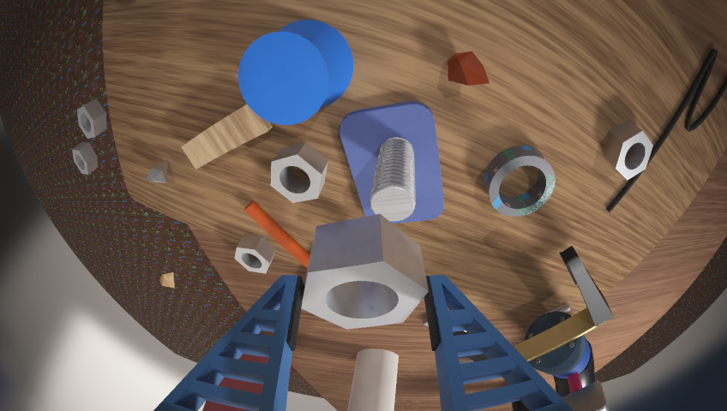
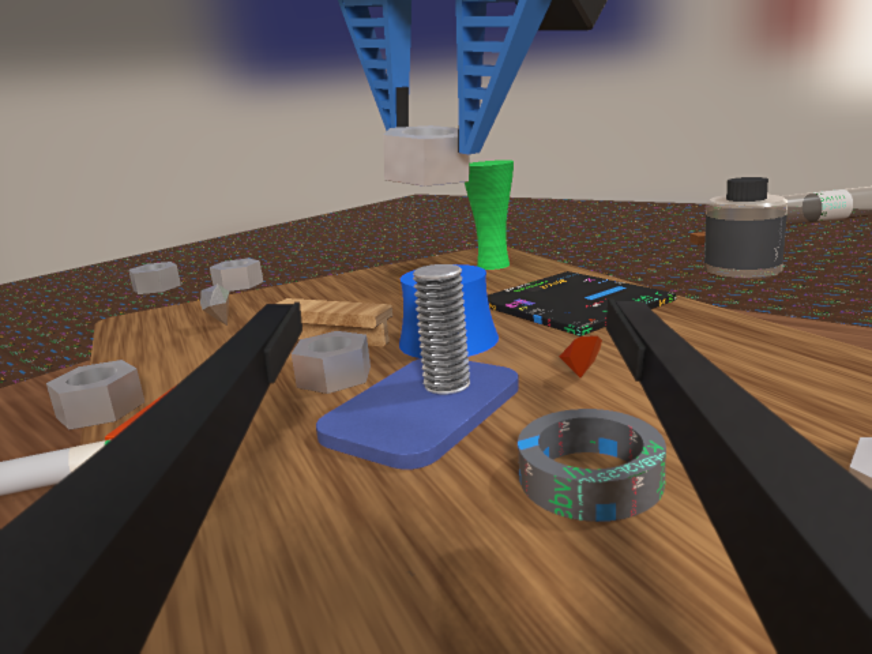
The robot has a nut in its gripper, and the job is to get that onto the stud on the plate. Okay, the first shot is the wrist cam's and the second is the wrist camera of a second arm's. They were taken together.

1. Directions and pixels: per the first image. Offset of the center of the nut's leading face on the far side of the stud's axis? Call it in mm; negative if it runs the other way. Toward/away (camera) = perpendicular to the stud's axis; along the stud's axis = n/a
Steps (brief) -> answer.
The first image: leading end at (362, 256), stud at (392, 205)
The second image: leading end at (428, 176), stud at (437, 269)
Let g be the gap along the axis, d the offset away from the first image's camera, and s the offset to the right in the first image
s ≈ -8.4 mm
In the first image it looks 16.8 mm out along the axis: 0.62 g + 0.79 d + 0.05 s = 16.8
In the second image it looks 36.9 mm out along the axis: 0.97 g - 0.14 d - 0.19 s = 36.9
Solving: g = 35.5 mm, d = -6.1 mm
Answer: -6.1
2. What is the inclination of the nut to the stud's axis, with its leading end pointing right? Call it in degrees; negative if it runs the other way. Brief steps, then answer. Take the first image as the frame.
Leading end at (362, 256)
10 mm back along its center line: (361, 281)
If it were straight, that would be at (357, 281)
The difference has a component of 4.7 px right
At about 3.43 px/mm, that's 4.7 / 3.43 = 1.4 mm
Its back end leans asin(1.4 / 10) = 8° that way, so its leading end points left
Answer: -8
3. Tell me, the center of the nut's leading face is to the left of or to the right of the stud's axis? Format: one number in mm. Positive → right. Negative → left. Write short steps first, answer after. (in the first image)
Leading end at (362, 256), stud at (392, 205)
Gap along the axis ≈ 35.5 mm
Pushed straight on, it lands at (374, 191)
Its miss has a component of 20.1 px left
Scale that way ≈ 2.39 px/mm
Offset = 20.1 / 2.39 = 8.4 mm
Answer: -8.4
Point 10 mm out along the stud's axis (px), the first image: (391, 220)
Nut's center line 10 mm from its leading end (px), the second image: (428, 150)
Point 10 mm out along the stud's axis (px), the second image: (434, 244)
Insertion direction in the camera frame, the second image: [0.08, 0.95, 0.30]
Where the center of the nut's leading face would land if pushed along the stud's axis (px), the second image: (435, 263)
